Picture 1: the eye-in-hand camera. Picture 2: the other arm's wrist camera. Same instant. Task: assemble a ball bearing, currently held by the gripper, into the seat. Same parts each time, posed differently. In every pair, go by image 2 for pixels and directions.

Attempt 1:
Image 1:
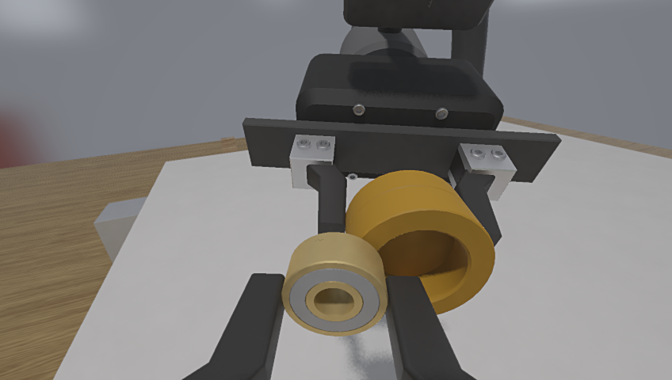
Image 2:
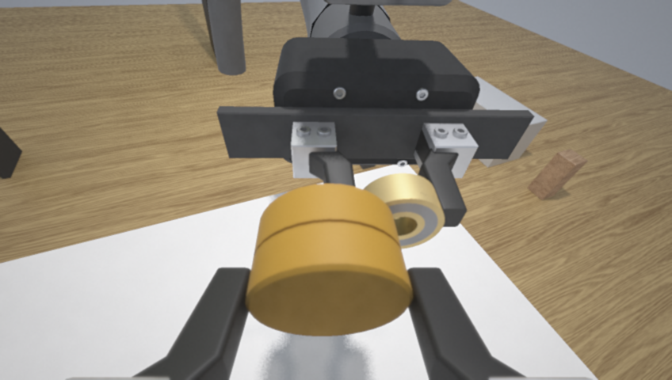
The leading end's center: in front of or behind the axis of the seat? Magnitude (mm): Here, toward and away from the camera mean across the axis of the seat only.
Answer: Behind, 4.7 mm
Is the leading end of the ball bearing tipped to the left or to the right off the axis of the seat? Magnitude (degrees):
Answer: Left, 2 degrees
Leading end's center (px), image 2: (401, 226)
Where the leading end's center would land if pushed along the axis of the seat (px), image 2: (401, 229)

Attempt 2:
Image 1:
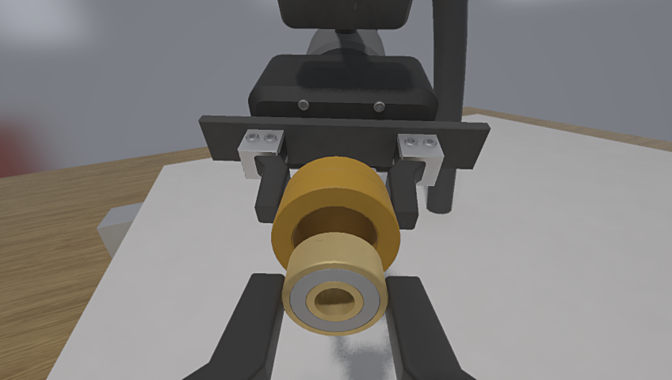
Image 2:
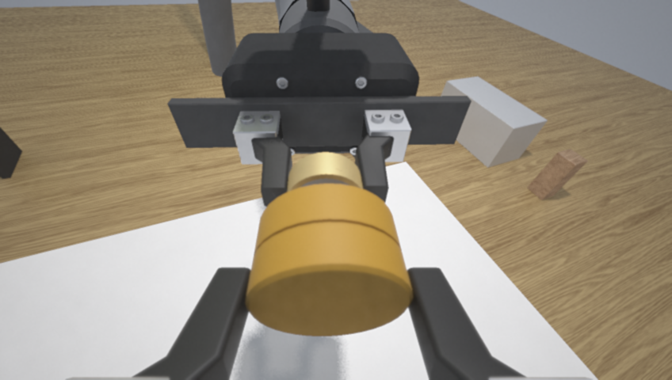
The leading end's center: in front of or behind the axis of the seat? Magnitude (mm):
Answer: 0.0 mm
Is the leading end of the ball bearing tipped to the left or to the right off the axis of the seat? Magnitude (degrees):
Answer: 0 degrees
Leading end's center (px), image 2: (325, 202)
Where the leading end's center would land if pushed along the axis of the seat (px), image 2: (326, 230)
